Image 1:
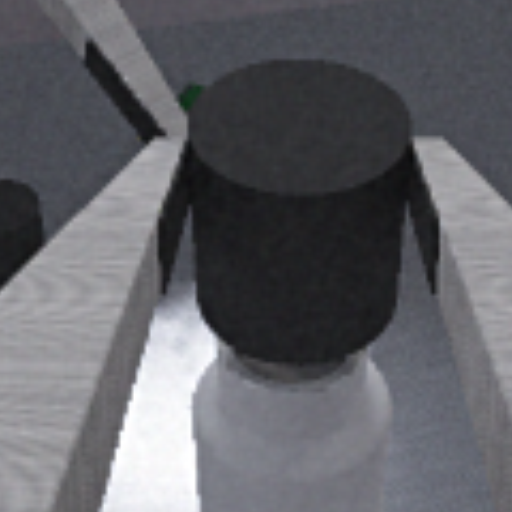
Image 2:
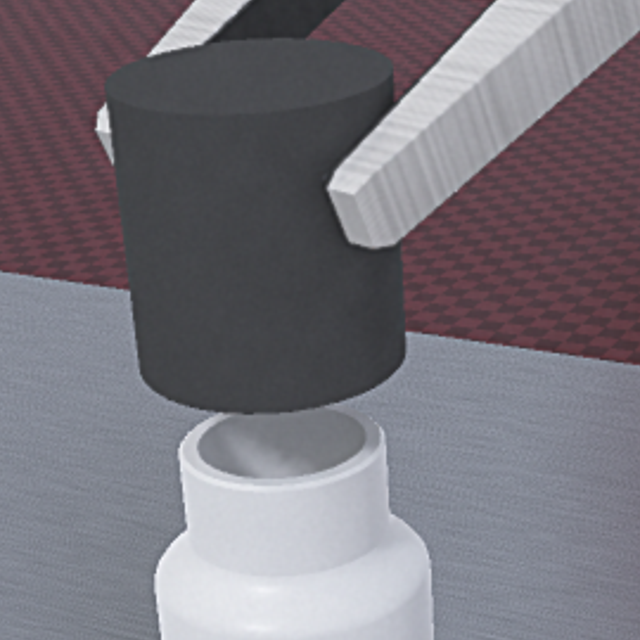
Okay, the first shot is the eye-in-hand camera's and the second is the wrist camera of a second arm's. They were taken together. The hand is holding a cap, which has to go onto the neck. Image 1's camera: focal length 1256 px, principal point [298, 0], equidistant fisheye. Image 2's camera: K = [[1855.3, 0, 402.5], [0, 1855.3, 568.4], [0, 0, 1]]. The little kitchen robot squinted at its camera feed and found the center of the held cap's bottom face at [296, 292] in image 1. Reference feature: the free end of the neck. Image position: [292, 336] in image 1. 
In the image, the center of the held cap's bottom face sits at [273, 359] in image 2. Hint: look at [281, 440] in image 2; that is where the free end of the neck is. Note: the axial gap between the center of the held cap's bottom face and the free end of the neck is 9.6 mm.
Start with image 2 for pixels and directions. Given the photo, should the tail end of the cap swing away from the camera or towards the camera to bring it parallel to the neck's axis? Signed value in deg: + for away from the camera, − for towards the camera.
0
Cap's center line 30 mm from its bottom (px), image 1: [299, 129]
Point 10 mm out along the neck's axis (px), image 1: [293, 289]
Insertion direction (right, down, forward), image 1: [-0.01, 0.85, 0.52]
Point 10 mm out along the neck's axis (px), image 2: [274, 357]
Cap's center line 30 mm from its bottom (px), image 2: [250, 86]
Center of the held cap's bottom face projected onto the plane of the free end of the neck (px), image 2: [280, 438]
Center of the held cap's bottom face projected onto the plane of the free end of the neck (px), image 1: [296, 337]
